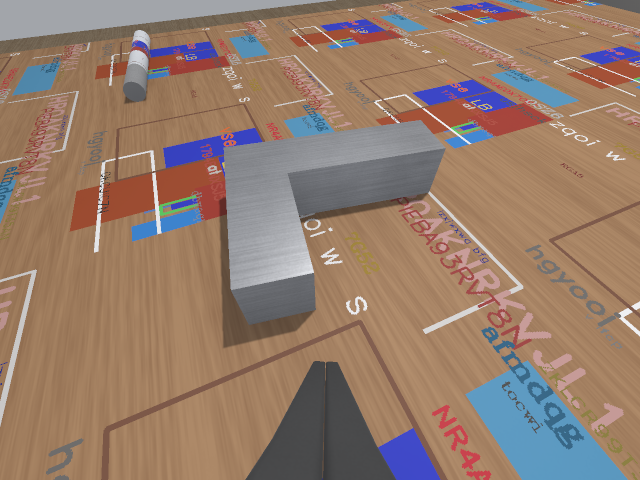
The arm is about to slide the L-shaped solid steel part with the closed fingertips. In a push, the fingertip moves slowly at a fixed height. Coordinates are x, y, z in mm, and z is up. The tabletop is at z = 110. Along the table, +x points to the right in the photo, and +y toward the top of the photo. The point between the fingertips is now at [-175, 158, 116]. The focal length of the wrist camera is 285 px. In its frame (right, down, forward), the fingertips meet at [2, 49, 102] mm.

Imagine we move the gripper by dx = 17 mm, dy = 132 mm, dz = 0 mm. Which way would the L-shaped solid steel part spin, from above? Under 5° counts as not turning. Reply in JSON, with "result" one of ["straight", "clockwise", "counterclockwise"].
{"result": "counterclockwise"}

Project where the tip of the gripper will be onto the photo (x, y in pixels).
[349, 155]
